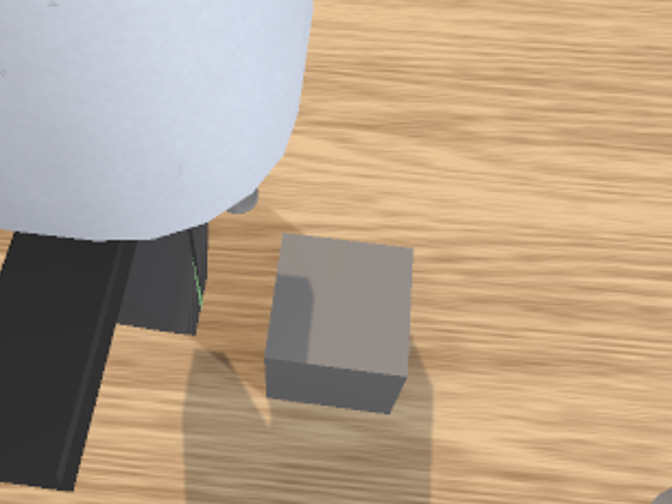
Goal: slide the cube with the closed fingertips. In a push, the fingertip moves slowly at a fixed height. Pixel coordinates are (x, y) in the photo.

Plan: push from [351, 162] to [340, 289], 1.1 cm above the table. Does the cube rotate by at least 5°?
No.
